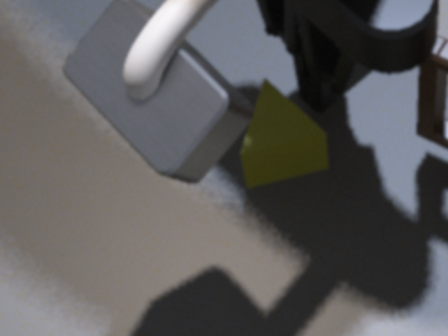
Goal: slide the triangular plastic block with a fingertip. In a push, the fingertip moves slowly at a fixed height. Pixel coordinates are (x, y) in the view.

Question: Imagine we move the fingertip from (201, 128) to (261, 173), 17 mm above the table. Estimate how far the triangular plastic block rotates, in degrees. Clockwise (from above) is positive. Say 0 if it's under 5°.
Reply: -47
